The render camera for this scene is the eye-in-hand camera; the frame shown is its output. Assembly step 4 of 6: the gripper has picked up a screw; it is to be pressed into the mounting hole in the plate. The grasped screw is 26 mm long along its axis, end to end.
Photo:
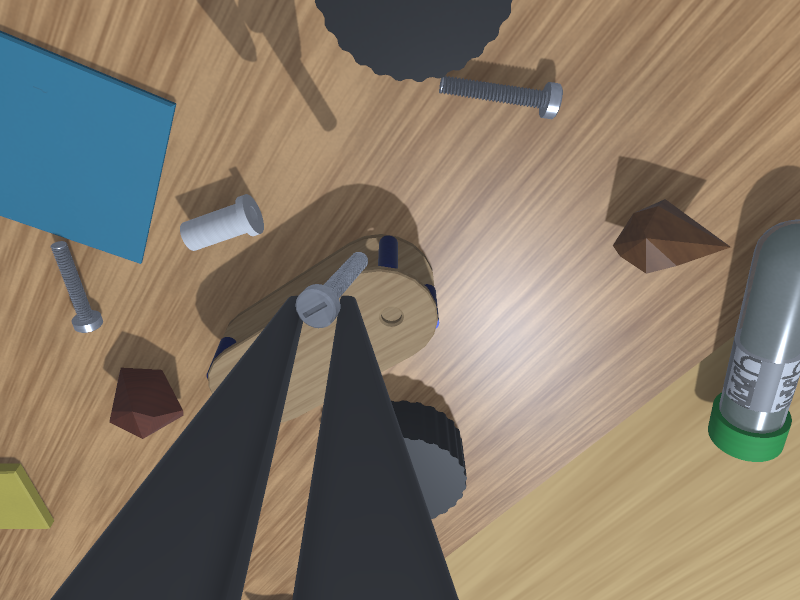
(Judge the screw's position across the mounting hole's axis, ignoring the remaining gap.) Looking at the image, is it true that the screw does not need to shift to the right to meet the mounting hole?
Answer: No
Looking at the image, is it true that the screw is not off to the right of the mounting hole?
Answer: Yes
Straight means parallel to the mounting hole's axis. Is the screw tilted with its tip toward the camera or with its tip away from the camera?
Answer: It's tilted 9.2° with its tip away from the camera.
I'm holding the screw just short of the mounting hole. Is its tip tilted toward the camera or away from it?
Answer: Away from the camera.
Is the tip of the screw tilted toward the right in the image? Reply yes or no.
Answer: yes
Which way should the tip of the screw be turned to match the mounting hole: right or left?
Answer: Left
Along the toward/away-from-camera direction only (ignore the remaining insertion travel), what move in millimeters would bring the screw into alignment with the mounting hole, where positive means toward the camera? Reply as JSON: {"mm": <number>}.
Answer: {"mm": -21}
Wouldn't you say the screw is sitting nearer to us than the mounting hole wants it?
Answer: Yes
